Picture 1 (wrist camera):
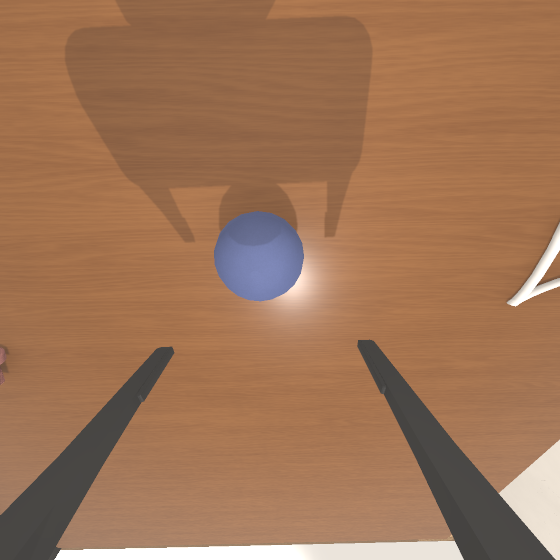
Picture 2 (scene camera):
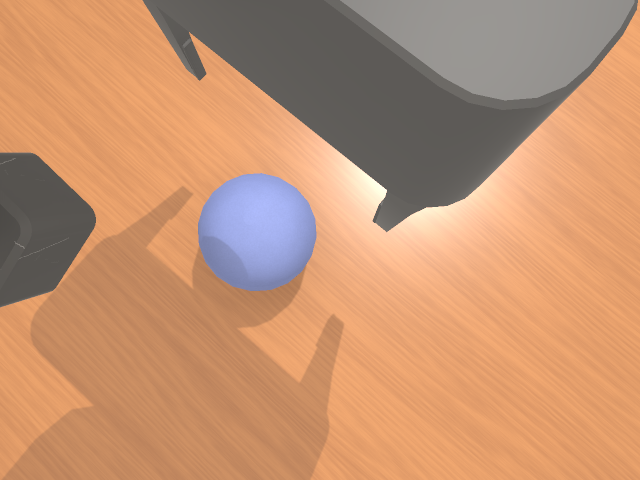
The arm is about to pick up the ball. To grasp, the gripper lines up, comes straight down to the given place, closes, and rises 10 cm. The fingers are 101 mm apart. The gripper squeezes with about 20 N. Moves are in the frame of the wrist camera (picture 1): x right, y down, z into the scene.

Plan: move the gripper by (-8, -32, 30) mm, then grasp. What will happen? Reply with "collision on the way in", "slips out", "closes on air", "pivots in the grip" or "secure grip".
slips out
